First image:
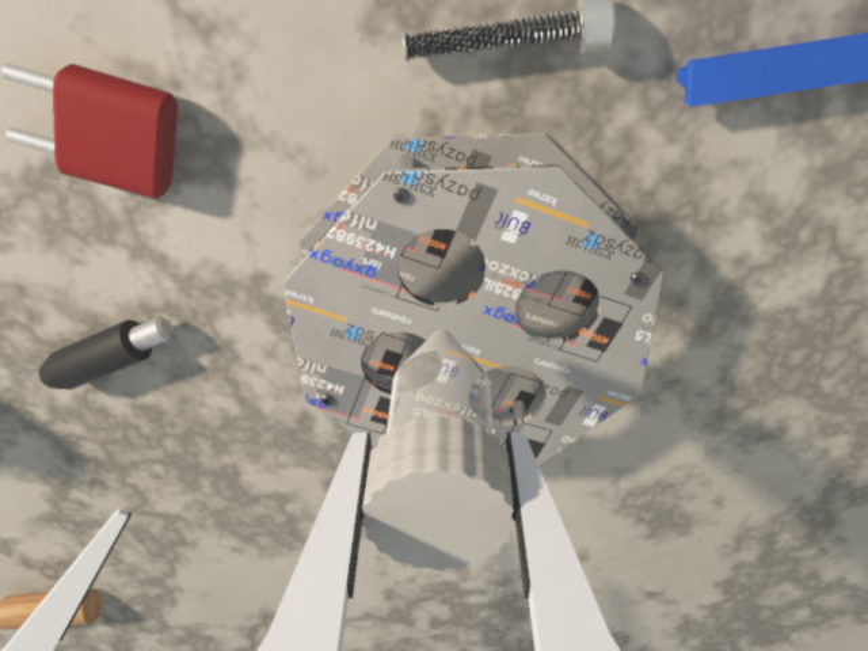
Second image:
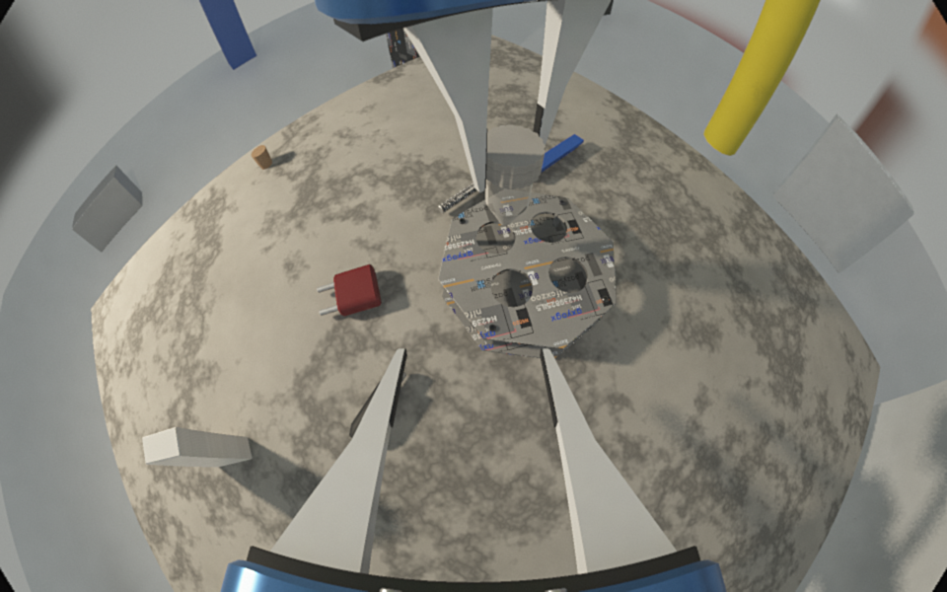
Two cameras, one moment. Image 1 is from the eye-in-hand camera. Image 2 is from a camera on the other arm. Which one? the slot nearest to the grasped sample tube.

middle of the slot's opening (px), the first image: [442, 269]
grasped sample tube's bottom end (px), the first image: [442, 338]
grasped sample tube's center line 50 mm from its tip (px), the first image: [439, 477]
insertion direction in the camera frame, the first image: [0.01, -0.56, 0.83]
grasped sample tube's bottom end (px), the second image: [505, 221]
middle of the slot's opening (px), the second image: [495, 237]
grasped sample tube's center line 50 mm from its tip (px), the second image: [511, 162]
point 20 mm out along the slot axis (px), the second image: [497, 219]
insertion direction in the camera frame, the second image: [0.01, 0.40, 0.91]
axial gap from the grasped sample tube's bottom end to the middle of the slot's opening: 25.5 mm
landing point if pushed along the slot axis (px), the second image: [502, 244]
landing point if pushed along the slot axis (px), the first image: [442, 290]
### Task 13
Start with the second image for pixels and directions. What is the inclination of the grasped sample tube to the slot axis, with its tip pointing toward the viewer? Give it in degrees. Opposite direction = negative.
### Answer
-1
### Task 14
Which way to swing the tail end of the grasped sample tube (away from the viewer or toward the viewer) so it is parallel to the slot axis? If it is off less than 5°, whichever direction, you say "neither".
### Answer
neither
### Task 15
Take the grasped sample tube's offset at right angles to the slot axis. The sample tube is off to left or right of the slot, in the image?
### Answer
Right
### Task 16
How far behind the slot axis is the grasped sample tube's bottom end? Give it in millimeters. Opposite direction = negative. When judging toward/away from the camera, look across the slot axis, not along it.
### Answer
-5.4
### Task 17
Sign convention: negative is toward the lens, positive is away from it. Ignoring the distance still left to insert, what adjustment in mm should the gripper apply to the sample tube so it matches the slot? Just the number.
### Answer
5.4
